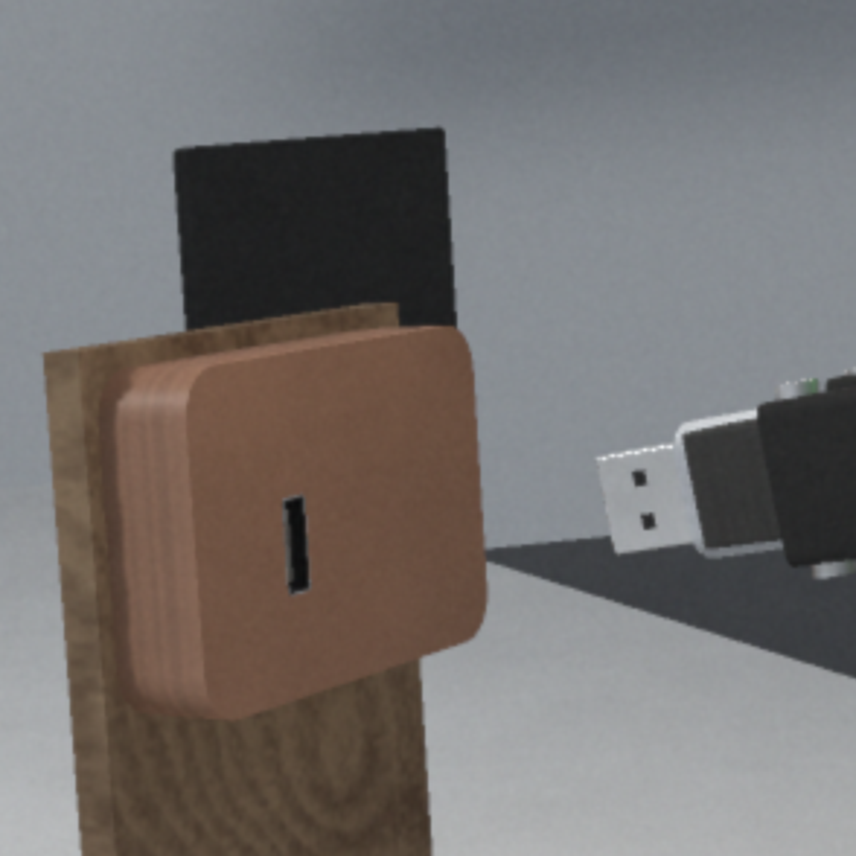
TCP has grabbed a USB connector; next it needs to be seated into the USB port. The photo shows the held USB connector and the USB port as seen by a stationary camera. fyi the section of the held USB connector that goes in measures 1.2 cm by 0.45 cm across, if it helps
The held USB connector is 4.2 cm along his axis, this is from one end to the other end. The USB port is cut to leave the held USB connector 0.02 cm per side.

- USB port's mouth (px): (296,544)
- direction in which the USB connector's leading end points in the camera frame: [-0.66, 0.15, 0.73]
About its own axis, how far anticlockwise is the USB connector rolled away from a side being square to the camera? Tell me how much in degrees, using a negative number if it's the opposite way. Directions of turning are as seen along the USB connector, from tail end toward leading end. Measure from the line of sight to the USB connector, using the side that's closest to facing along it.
3
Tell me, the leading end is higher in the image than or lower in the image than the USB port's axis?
higher
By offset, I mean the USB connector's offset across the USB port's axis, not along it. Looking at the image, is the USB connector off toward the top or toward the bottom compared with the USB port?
It's off toward the top of the image.
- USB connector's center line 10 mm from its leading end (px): (685,492)
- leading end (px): (614,503)
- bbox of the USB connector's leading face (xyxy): [594, 453, 634, 554]
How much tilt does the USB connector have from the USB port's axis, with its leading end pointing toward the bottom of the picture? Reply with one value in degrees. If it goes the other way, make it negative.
8
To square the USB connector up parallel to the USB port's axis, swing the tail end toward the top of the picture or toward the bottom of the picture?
down
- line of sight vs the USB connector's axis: 57 degrees
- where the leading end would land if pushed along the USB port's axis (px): (314,499)
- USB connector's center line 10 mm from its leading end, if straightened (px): (690,504)
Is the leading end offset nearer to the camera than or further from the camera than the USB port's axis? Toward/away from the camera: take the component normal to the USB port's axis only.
further
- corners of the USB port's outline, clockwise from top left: (282,500), (303,495), (309,588), (289,594)
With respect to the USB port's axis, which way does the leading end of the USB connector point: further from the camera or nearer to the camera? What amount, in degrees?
7 degrees further
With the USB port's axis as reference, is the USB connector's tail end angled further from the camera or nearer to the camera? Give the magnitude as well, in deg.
7 degrees nearer
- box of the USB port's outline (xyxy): [282, 495, 309, 594]
